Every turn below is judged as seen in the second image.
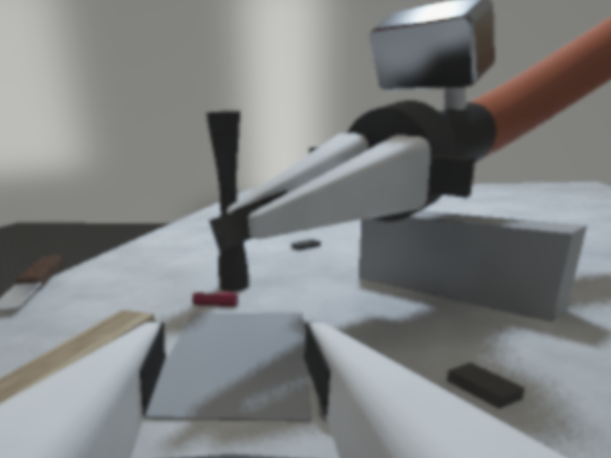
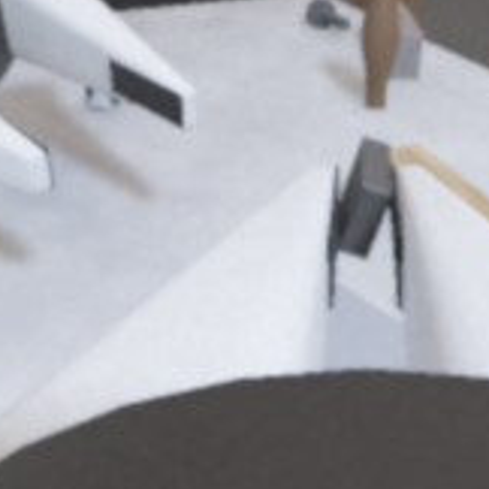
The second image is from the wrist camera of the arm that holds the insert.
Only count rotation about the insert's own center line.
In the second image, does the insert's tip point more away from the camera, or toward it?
away
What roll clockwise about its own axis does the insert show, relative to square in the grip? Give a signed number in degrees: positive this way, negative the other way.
20
